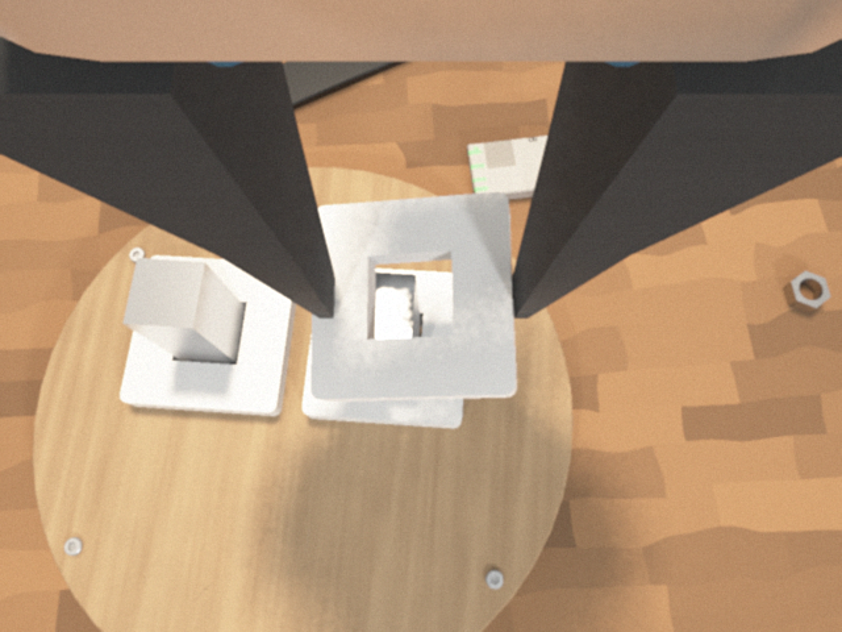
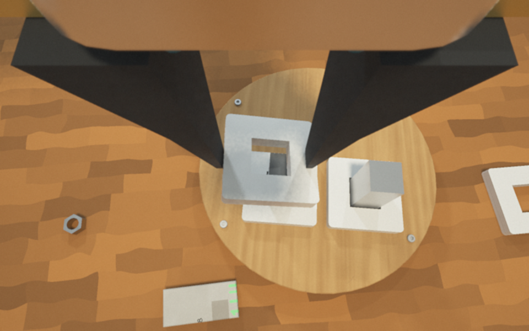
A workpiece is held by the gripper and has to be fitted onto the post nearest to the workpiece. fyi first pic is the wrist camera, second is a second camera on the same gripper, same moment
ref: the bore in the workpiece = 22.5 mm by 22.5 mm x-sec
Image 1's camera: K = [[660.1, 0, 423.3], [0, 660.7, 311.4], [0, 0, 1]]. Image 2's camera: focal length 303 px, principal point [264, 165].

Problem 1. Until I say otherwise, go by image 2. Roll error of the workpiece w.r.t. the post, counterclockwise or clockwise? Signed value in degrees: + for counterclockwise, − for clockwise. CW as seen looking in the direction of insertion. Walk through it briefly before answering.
Across its lower end, its midline runs from [223, 159] to [311, 166]
Matched to the post, that would run from [223, 156] to [311, 169]
So it's rolled about 4° counterclockwise
Final answer: 4

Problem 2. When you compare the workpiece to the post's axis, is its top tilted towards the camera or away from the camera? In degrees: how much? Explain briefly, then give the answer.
If it were straight, the workpiece would be seen about 20° from end-on
It's seen about 28° from end-on
Its top leans 28 - 20 = 8° away from the camera, so its lower end points towards the camera
Final answer: Away, 8 degrees

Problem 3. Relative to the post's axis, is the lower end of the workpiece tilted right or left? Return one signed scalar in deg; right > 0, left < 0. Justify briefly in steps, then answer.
Lower end at [268, 163]
10 mm back along its center line: [271, 155]
If it were straight, that would be at [268, 156]
The difference has a component of 2.5 px right
At about 1.79 px/mm, that's 2.5 / 1.79 = 1.4 mm
Its top leans asin(1.4 / 10) = 8° that way, so its lower end points left
Final answer: -8

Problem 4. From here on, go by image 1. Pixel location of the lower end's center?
[415, 301]

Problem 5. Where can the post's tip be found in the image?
[377, 305]

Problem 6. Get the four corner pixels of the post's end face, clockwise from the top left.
[346, 270], [416, 274], [410, 342], [338, 337]

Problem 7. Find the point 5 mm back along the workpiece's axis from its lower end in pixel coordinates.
[411, 297]

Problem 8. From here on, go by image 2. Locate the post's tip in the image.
[285, 169]

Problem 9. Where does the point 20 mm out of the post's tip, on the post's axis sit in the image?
[288, 157]

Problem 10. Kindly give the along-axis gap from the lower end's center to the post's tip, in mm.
6.8 mm

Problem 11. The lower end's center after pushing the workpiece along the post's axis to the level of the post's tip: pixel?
[267, 166]

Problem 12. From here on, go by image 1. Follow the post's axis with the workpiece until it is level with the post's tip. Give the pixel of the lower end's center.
[416, 309]
